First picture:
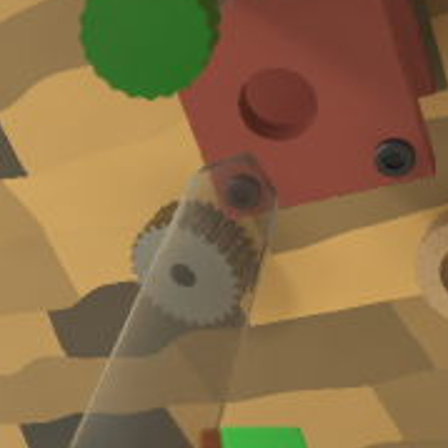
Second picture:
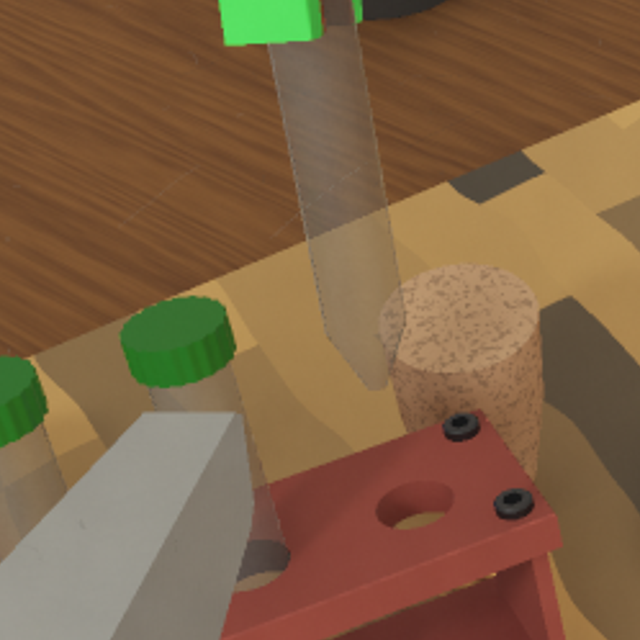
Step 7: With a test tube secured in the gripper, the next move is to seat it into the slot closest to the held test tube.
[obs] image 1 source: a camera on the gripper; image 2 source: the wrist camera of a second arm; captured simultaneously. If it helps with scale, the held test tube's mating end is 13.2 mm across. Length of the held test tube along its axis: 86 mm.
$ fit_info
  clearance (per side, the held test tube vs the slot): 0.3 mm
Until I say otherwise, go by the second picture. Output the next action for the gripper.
Tilt the test tube's rear end 3 degrees left, pivoting on its leading end. Shift the test tube 0.0013 m right and 0.0008 m to the far side. Then push it straight in.
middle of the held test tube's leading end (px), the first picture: (246, 161)
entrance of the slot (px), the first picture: (277, 105)
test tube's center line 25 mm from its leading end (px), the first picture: (212, 255)
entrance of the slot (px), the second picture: (414, 504)
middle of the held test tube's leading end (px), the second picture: (377, 385)
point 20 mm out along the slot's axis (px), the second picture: (390, 409)
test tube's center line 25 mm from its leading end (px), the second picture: (352, 253)
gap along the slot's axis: 0.0256 m
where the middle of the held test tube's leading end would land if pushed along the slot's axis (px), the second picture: (408, 508)
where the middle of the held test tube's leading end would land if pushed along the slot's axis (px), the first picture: (271, 98)
